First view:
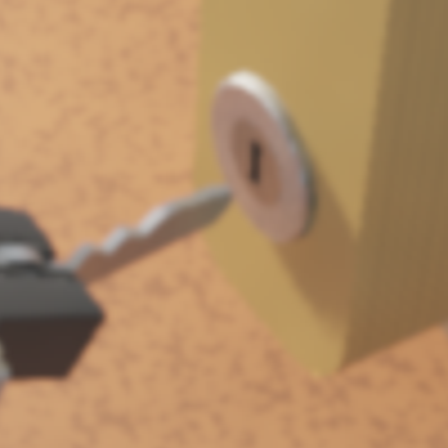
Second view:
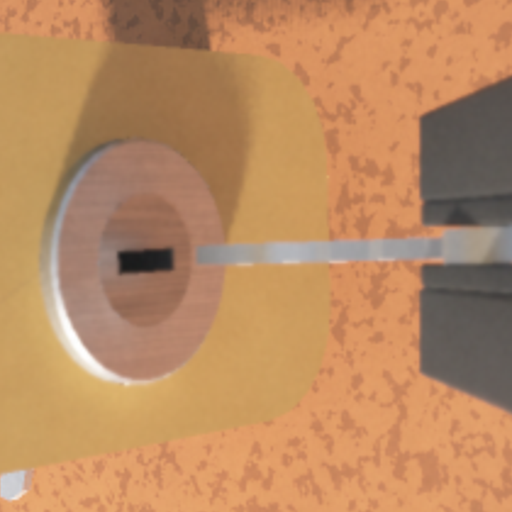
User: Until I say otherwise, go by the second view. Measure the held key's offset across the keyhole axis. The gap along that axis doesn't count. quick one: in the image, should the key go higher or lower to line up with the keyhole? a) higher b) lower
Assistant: b
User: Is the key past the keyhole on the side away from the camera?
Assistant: Yes
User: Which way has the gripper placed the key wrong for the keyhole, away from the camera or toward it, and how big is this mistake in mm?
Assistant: Away from the camera, 3.7 mm.
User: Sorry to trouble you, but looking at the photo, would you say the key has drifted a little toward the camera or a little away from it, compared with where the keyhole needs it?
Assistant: away
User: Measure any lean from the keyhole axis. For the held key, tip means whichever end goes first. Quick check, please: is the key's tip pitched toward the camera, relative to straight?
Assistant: Yes
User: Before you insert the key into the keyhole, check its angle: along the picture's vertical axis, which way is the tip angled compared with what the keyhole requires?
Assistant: Down
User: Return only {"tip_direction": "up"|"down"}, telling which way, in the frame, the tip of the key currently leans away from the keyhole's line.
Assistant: {"tip_direction": "down"}
